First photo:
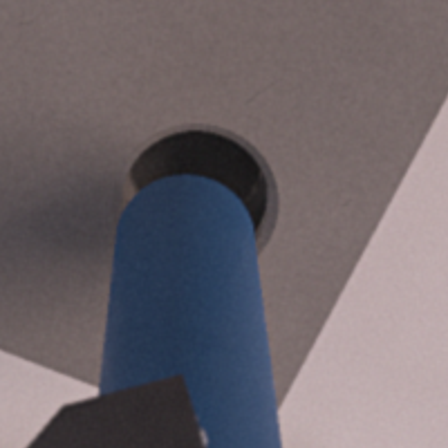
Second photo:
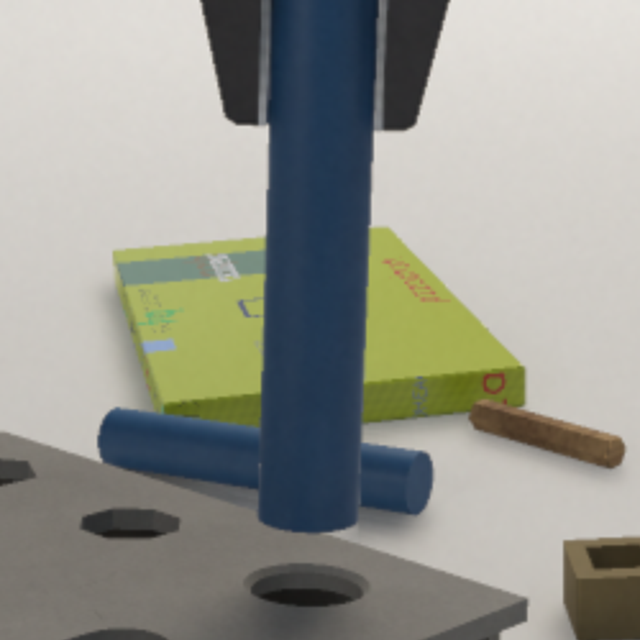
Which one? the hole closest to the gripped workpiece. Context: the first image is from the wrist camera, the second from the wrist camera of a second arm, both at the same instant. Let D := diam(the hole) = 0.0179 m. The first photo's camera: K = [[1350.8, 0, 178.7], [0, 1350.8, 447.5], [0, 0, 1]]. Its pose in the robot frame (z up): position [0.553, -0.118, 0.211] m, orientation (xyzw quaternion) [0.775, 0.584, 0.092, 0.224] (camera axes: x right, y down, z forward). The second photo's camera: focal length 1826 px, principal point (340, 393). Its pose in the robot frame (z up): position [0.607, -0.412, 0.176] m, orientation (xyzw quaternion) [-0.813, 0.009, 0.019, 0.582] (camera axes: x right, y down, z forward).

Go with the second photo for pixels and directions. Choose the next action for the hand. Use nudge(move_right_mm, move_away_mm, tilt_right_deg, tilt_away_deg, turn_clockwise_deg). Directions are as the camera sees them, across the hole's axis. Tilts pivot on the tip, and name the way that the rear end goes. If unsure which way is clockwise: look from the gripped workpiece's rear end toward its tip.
nudge(0.2, 1.2, 0, -1, 0)

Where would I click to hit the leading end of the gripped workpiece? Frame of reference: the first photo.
(184, 242)

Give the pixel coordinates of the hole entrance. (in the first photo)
(195, 205)

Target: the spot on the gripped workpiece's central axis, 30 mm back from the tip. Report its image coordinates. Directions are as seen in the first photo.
(186, 358)

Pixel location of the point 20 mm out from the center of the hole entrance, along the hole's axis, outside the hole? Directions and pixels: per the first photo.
(195, 270)

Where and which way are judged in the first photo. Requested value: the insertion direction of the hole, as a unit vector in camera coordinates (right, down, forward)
[0.01, -0.50, 0.87]

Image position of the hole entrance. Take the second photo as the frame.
(306, 584)

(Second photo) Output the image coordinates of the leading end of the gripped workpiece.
(308, 517)

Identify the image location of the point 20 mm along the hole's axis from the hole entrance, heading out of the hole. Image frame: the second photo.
(311, 463)

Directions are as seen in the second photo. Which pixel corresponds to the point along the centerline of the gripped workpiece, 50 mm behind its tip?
(319, 199)

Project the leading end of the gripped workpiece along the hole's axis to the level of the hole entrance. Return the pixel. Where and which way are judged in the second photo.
(305, 586)

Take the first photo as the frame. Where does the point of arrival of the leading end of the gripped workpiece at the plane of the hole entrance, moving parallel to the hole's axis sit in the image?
(185, 207)

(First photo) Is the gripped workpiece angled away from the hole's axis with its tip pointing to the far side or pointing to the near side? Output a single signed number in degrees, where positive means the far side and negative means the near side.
+0.2
